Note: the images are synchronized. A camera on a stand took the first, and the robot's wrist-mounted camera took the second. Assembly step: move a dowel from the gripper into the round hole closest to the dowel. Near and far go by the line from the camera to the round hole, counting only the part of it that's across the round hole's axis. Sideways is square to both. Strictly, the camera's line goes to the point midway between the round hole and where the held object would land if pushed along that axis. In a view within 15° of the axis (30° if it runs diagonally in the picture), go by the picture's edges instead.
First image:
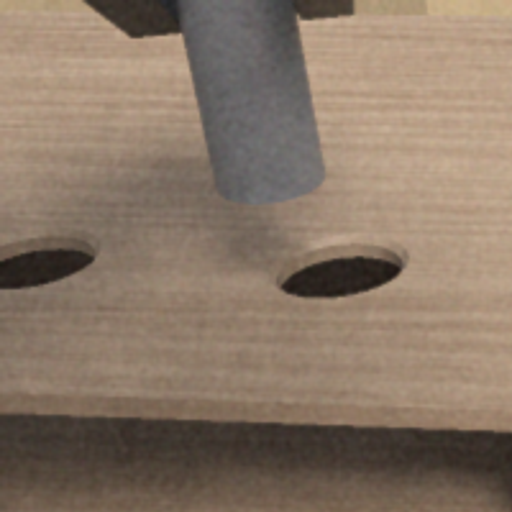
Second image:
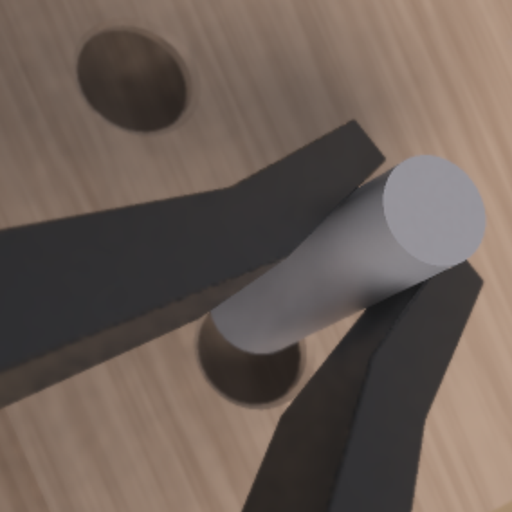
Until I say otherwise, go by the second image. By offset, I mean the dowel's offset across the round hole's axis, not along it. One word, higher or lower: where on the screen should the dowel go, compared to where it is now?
lower
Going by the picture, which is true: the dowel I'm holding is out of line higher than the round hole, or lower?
higher
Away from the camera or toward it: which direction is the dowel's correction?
Away from the camera.
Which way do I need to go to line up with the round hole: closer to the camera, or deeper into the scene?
Deeper into the scene.
